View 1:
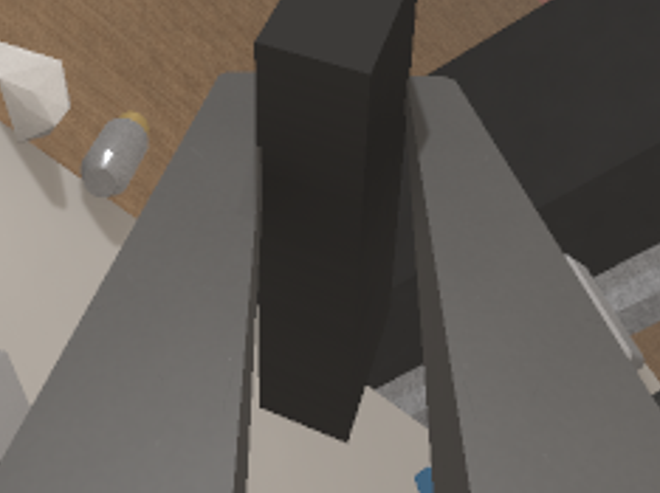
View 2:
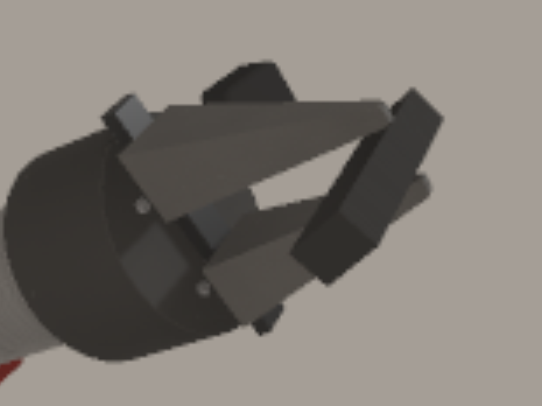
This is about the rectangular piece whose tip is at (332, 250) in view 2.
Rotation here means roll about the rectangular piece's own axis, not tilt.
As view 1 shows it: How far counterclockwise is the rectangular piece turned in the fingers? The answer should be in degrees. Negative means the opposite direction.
-20
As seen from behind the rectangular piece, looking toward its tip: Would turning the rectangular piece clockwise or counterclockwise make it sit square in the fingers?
Counterclockwise
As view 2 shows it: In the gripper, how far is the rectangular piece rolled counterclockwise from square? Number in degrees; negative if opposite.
20
